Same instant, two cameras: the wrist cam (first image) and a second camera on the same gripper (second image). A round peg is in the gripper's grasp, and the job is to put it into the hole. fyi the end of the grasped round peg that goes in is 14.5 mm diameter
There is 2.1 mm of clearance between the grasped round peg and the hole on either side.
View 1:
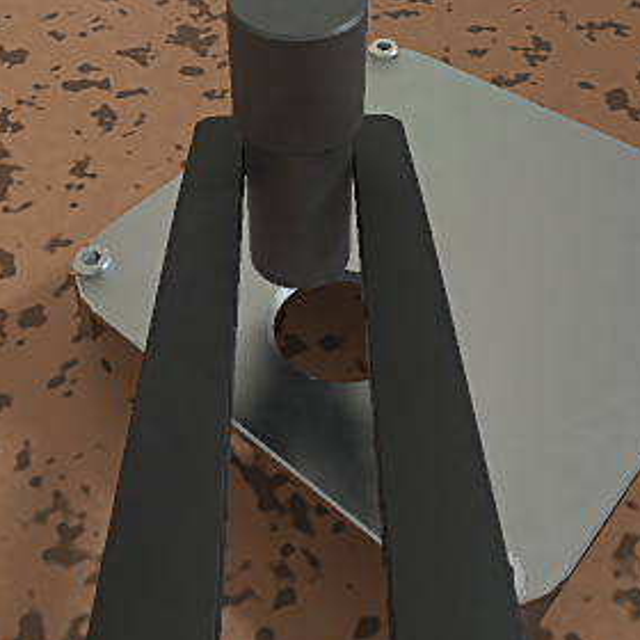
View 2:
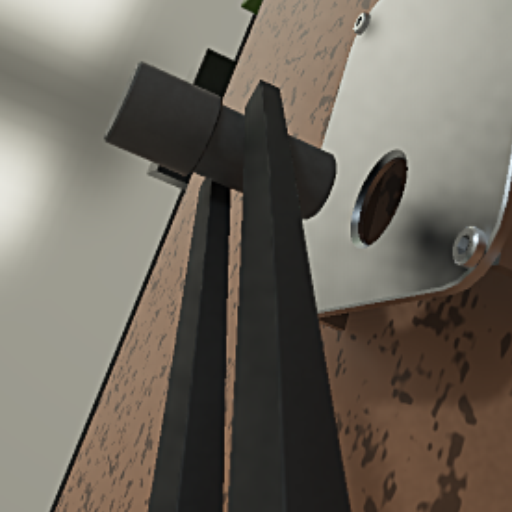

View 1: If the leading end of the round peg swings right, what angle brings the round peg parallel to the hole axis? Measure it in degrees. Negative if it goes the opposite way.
0

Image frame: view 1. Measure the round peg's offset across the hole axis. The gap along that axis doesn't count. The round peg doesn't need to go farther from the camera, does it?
No, it doesn't.

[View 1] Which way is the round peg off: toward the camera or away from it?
Away from the camera, 4 mm.

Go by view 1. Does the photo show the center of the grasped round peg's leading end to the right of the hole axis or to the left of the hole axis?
left

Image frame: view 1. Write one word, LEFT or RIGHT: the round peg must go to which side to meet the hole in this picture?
RIGHT
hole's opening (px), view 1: (337, 322)
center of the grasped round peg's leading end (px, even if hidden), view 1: (299, 254)
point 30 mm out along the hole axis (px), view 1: (340, 169)
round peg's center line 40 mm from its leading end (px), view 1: (297, 24)
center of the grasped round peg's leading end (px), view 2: (320, 188)
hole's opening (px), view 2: (377, 198)
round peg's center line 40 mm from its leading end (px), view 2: (139, 108)
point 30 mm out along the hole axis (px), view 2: (242, 138)
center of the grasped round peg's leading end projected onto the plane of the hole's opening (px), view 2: (361, 205)
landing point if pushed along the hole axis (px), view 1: (300, 299)
